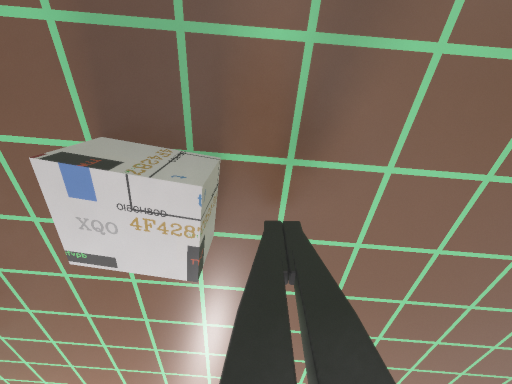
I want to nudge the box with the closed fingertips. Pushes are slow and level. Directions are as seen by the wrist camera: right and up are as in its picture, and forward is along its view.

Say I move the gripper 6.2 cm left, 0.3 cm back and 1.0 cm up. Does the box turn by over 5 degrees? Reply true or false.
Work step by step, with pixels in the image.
The push goes from (281, 226) to (161, 207).
In the image, it goes mostly left.
The center of mass is at (148, 208). Projected to the push's height, it's at (151, 205).
The push's line passes through the center of mass.
Pushing left, through the center of mass, slides it with almost no turn.
Answer: false

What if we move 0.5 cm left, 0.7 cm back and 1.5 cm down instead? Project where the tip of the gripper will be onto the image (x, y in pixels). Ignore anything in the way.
(272, 258)

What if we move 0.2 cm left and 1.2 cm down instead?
(277, 249)

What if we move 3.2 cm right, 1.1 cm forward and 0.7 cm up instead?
(333, 210)
